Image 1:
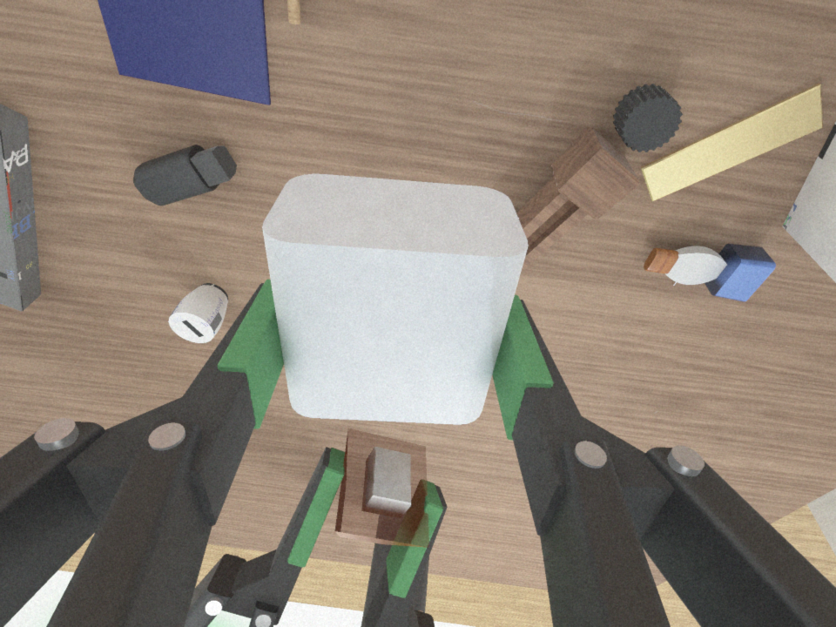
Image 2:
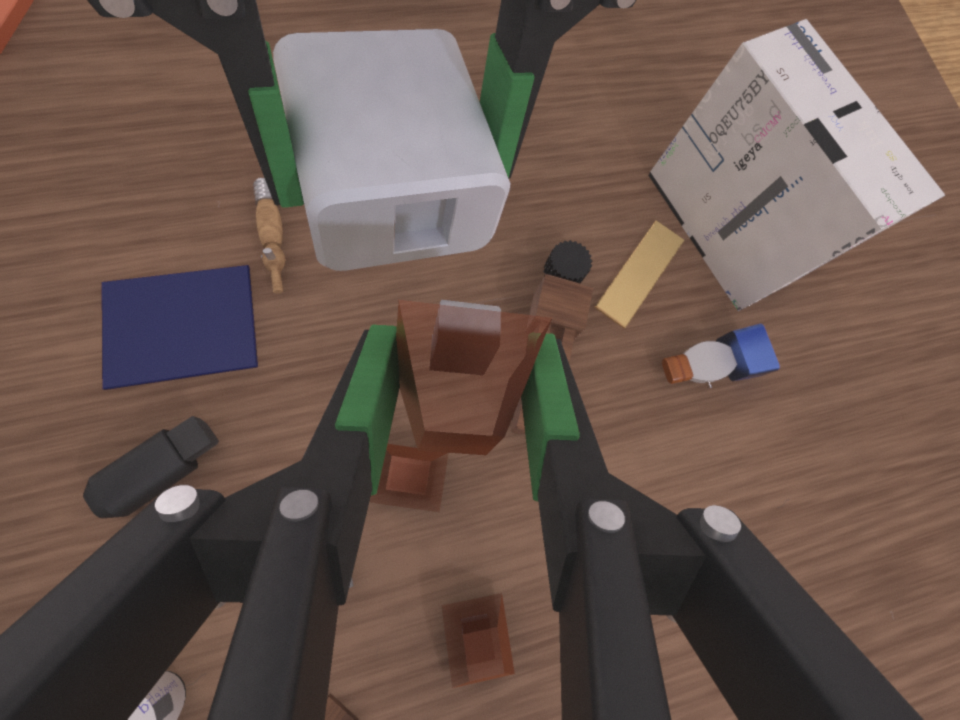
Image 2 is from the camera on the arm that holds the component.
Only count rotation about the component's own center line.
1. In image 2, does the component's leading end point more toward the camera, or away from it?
Away
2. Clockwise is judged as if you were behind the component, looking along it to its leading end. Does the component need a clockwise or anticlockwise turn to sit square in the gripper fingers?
Anticlockwise
